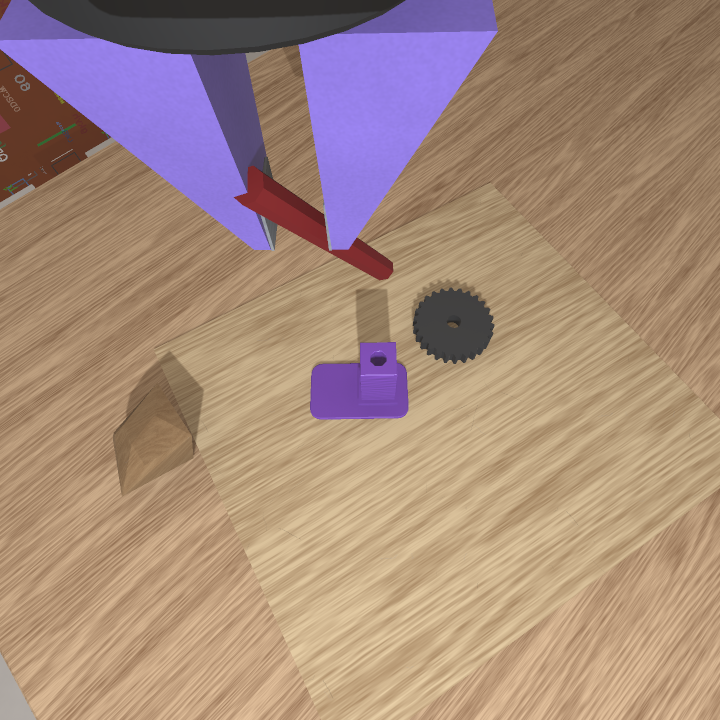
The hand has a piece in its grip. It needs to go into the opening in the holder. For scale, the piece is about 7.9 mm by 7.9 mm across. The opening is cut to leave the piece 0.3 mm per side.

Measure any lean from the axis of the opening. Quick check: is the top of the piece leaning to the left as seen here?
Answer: Yes.
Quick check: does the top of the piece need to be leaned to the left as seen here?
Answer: No.
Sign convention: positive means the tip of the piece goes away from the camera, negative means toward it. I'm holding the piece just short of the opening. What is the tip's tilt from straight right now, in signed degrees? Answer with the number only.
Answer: 22
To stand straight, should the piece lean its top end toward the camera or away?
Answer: away
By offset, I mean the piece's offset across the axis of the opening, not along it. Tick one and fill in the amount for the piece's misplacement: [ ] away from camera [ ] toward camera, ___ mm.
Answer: Toward camera, 6 mm
